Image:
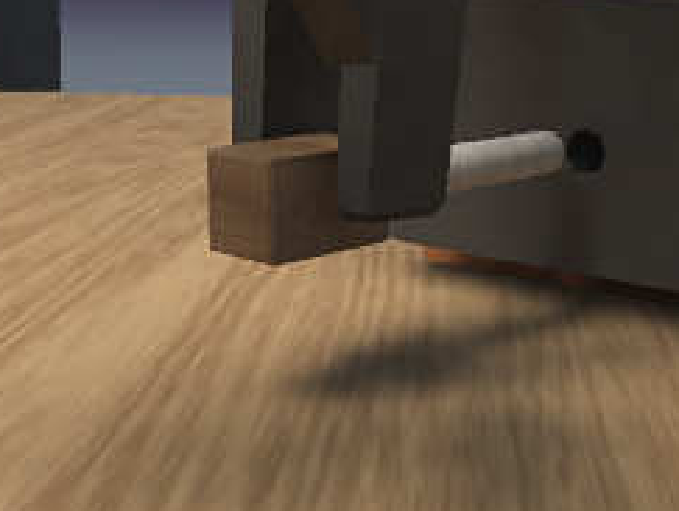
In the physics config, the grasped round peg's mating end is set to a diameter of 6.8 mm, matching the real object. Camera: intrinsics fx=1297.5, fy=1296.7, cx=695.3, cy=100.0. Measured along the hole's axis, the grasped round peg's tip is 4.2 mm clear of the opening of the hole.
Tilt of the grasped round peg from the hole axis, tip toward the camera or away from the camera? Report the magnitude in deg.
5° toward
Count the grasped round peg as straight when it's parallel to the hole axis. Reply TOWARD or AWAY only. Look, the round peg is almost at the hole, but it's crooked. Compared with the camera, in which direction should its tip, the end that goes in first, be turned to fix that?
AWAY
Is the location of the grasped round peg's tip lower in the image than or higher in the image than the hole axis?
higher
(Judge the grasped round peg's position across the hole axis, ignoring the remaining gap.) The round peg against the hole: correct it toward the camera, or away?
toward the camera
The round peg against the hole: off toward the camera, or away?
away
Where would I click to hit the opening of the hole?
[584, 152]
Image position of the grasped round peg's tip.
[551, 150]
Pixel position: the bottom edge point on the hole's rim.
[587, 175]
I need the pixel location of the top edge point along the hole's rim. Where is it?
[580, 130]
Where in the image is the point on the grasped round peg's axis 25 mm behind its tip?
[437, 171]
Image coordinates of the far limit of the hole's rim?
[566, 155]
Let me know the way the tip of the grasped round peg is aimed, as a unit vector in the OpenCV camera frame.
[0.58, -0.09, 0.81]
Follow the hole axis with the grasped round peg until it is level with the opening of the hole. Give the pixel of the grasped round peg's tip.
[567, 148]
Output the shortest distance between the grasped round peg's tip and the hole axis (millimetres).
3.5
